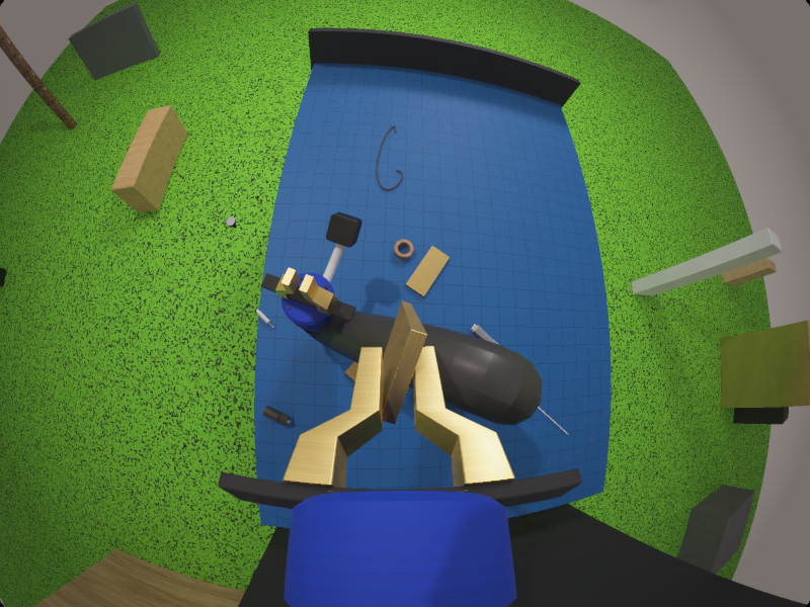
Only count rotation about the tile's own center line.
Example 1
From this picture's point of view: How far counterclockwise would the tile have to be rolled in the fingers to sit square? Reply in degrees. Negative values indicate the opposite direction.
19

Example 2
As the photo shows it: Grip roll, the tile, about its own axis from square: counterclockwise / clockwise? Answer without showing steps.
clockwise

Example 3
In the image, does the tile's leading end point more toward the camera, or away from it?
away
